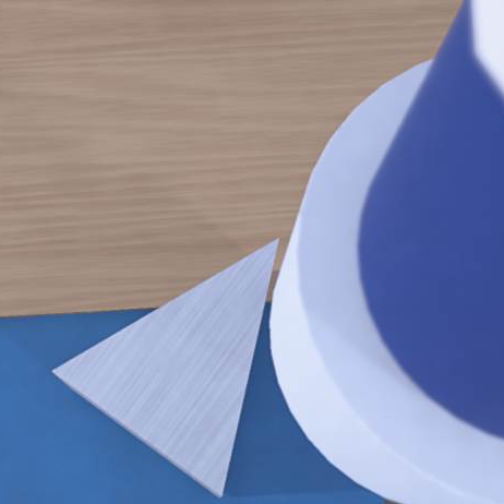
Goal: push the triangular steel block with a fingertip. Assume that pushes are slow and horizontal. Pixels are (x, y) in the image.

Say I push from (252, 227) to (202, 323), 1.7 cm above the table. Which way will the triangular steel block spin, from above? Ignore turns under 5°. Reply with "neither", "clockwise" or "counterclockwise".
clockwise
